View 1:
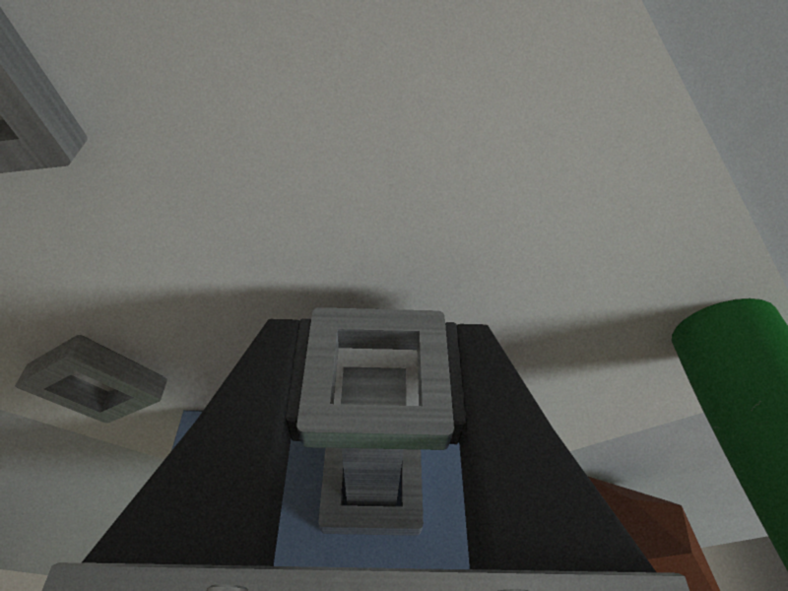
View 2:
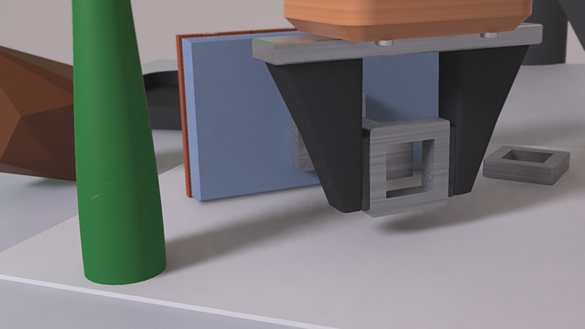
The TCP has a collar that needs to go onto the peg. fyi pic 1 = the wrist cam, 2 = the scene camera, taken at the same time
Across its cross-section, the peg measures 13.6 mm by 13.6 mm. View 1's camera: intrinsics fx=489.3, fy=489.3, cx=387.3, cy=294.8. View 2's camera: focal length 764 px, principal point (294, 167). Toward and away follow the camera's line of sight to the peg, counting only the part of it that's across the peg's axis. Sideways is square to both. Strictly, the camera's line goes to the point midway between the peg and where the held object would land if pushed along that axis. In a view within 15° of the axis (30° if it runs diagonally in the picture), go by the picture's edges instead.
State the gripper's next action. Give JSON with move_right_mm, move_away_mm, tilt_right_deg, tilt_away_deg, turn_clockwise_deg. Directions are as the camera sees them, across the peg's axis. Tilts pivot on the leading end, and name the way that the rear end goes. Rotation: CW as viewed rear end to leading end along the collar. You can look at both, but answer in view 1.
{"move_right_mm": -0.6, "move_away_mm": -0.7, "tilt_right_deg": 0, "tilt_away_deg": 0, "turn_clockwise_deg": 0}
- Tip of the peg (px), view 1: (373, 395)
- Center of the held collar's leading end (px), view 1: (376, 383)
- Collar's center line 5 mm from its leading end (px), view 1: (377, 370)
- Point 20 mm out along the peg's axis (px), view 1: (374, 341)
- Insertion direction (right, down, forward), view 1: [-0.03, 0.64, 0.77]
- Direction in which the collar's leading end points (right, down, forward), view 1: [-0.03, 0.64, 0.77]
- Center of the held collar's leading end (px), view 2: (398, 163)
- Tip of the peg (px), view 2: (394, 158)
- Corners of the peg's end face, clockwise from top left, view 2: (375, 140), (413, 135), (412, 176), (375, 181)
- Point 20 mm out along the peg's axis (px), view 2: (428, 173)
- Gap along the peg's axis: 3.7 mm
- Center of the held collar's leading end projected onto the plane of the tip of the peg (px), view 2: (393, 160)
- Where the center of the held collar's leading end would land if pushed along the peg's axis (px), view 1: (376, 392)
